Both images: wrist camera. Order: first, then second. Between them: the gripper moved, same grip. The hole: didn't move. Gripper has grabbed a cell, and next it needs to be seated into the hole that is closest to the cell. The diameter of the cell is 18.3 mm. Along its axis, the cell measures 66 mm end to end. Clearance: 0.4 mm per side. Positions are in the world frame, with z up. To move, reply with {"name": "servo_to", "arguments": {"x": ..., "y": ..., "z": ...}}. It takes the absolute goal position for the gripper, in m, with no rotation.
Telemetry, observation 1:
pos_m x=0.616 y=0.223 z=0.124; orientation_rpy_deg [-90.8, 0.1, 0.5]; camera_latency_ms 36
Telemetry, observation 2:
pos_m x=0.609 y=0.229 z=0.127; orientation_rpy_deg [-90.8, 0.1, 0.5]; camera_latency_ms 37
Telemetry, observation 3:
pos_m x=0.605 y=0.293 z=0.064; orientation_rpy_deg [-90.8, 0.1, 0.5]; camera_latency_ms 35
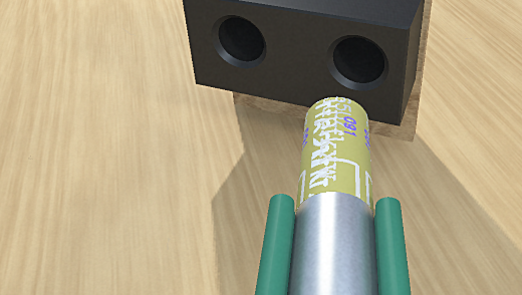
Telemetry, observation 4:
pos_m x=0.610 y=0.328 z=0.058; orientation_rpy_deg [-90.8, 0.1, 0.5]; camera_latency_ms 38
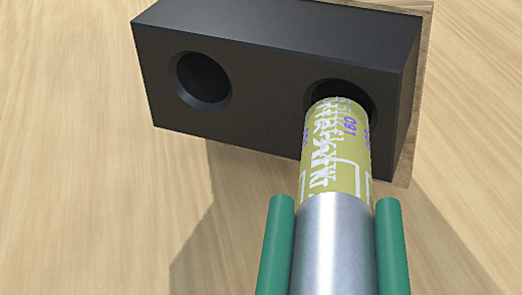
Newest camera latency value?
38 ms
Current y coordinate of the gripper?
0.328
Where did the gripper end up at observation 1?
x=0.616 y=0.223 z=0.124
